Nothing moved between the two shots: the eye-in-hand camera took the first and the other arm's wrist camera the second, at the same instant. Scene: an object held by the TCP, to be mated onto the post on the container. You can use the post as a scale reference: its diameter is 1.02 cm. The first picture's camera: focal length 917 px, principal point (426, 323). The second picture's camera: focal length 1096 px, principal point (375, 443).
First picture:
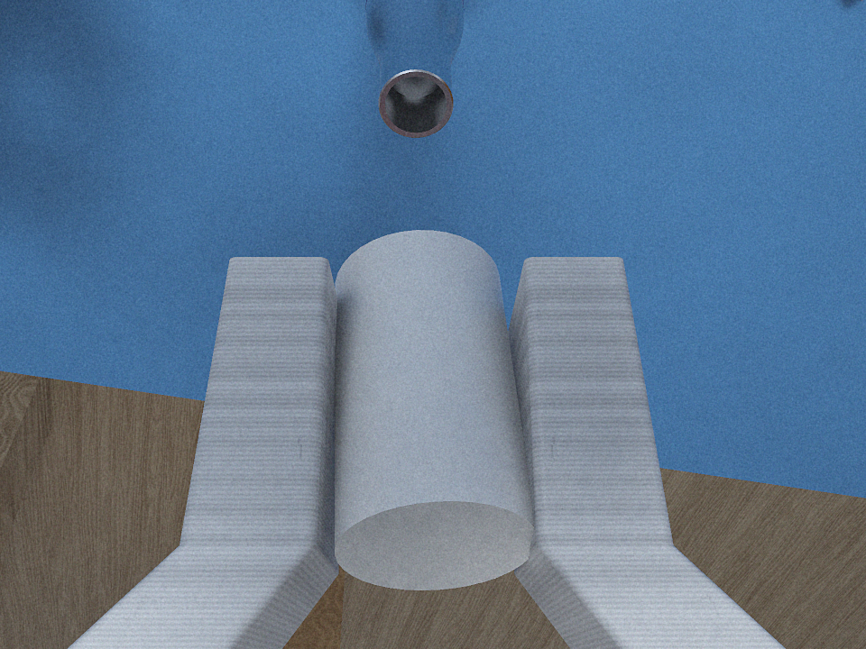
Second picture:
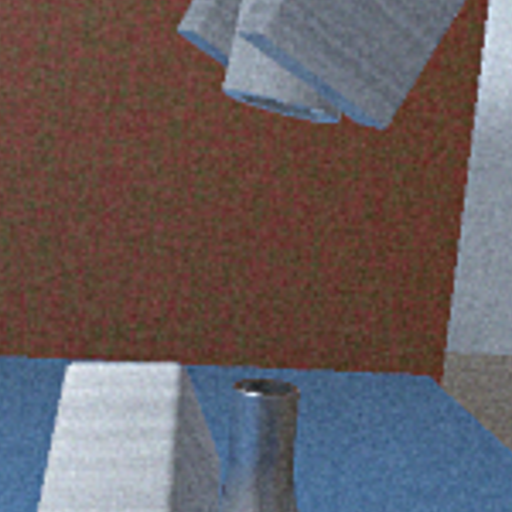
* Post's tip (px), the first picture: (415, 105)
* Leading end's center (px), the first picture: (417, 285)
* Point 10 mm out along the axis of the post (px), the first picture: (416, 142)
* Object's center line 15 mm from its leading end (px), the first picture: (426, 408)
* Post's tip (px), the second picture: (266, 386)
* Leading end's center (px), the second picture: (281, 107)
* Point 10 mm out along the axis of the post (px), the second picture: (271, 322)
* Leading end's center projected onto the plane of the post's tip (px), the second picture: (260, 387)
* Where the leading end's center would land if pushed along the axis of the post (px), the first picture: (415, 98)

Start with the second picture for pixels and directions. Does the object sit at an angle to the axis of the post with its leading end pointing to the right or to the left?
Left

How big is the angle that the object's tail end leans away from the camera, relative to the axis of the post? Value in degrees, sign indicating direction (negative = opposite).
6

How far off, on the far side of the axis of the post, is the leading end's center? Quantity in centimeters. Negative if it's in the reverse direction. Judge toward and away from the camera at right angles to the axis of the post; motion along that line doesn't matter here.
-0.05

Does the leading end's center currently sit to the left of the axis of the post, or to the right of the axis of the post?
Left

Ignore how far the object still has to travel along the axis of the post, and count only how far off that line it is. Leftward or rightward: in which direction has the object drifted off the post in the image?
Leftward

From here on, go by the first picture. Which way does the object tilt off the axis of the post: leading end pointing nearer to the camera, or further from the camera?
Nearer

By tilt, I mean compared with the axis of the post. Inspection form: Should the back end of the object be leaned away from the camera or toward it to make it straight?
The back end should be leaned 10° toward the camera.
